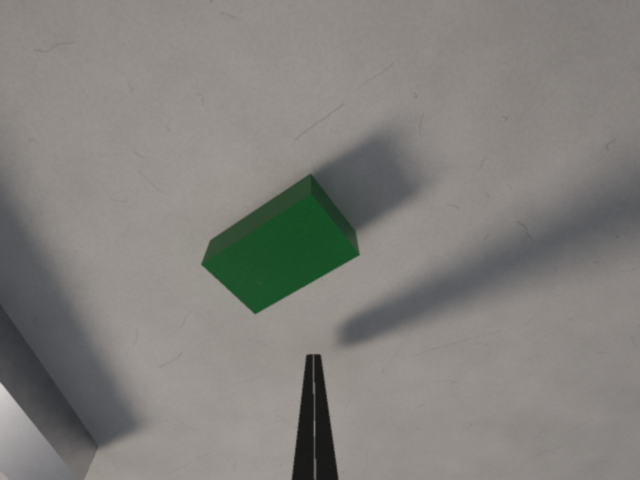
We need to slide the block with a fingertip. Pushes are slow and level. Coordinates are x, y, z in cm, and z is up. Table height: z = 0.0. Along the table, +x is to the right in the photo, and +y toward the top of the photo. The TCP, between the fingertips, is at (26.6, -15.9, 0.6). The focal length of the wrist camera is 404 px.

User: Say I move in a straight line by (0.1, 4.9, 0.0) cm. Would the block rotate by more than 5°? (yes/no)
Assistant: yes

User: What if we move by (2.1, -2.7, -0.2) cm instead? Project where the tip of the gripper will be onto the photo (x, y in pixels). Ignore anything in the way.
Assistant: (374, 409)
